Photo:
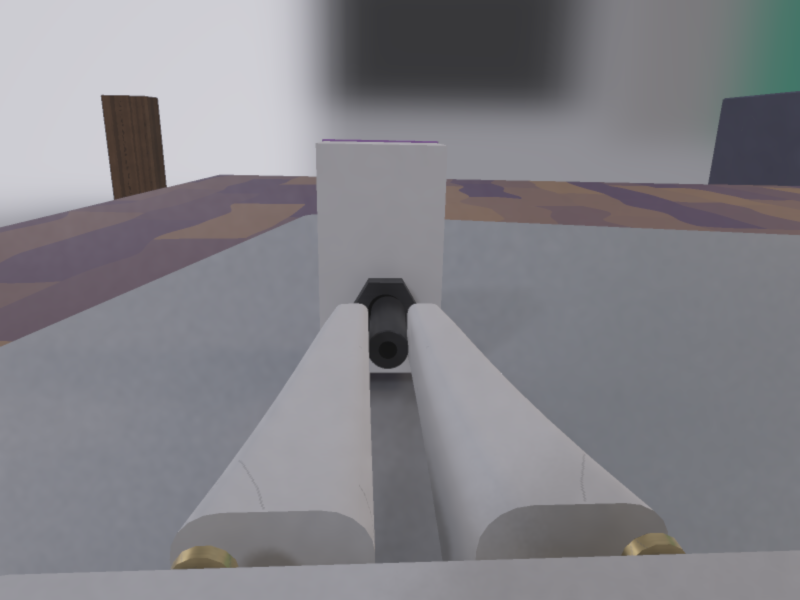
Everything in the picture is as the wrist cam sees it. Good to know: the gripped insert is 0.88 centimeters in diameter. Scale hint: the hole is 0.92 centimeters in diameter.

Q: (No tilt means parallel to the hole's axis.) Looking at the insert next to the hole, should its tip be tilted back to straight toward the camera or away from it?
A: Its tip should be tilted back toward the camera.
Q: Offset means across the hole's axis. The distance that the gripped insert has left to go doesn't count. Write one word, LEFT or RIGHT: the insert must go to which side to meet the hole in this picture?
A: LEFT
